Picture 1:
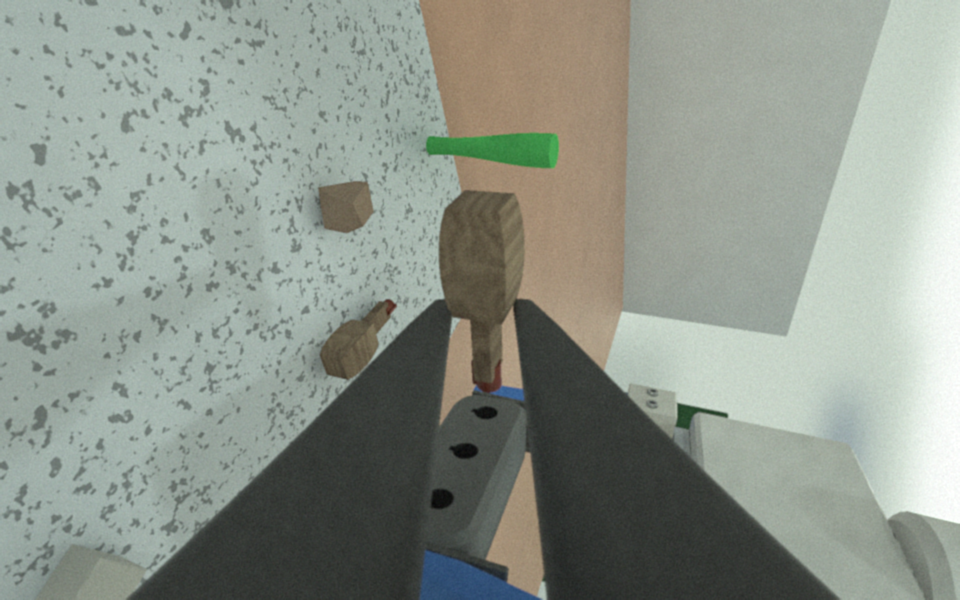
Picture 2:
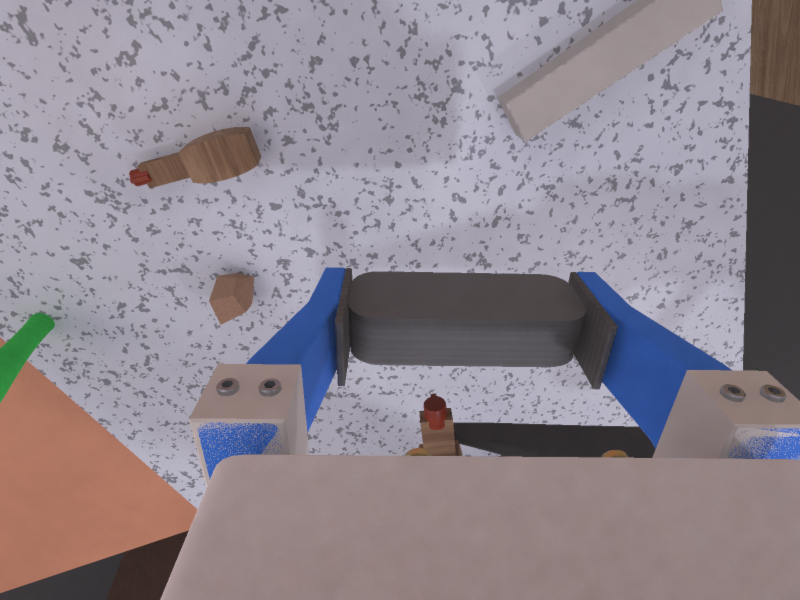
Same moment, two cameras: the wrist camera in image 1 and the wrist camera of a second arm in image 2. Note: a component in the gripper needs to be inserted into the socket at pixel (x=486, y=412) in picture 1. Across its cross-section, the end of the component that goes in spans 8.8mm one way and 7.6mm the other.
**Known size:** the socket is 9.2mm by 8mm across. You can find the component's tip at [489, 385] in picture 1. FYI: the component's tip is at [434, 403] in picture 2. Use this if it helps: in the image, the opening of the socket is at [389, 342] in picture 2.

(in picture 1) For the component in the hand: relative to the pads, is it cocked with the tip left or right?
right
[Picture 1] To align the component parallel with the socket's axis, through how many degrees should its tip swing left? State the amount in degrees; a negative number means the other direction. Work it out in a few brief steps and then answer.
Tip at [489, 385]
50 mm back along its center line: [482, 229]
If it were straight, that would be at [490, 220]
The difference has a component of 7.8 px left
At about 3.86 px/mm, that's 7.8 / 3.86 = 2.0 mm
Its rear end leans asin(2.0 / 50) = 2° that way, so its tip points right
=> 2
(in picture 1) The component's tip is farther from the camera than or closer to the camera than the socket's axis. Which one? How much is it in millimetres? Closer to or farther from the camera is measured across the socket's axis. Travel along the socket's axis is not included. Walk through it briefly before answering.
Picture 1: tip at [489, 385], socket at [486, 412]
Picture 2: tip at [434, 403], socket at [389, 342]
Let g be the gap along the axis, d the offset away from picture 1's camera, and s the offset to the right in picture 1
s ≈ 0.9 mm
In picture 1 it looks 8.1 mm out along the axis: 0.83 g + 0.56 d = 8.1
In picture 2 it looks 15.4 mm across the axis (right is positive): -0.96 d - 0.29 s = 15.4
Solving: g = 20.8 mm, d = -16.3 mm
=> closer, 16.3 mm
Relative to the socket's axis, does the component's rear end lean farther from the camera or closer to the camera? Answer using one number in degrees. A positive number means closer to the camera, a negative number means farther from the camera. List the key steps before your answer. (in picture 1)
Tip at [489, 385]
50 mm back along its center line: [482, 229]
If it were straight, that would be at [490, 220]
The difference has a component of 6.4 px closer to the camera
At about 0.96 px/mm, that's 6.4 / 0.96 = 6.7 mm
Its rear end leans asin(6.7 / 50) = 8° that way, so its tip points farther from the camera
=> 8
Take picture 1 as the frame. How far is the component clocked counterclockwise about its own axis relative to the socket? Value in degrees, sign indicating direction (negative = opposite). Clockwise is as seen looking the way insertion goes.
-1
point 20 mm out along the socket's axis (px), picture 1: [486, 360]
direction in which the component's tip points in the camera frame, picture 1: [0.04, 0.87, 0.49]
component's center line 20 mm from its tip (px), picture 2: [438, 444]
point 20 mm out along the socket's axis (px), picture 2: [388, 389]
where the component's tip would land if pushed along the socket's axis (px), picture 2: [438, 354]
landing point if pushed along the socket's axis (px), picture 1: [489, 442]
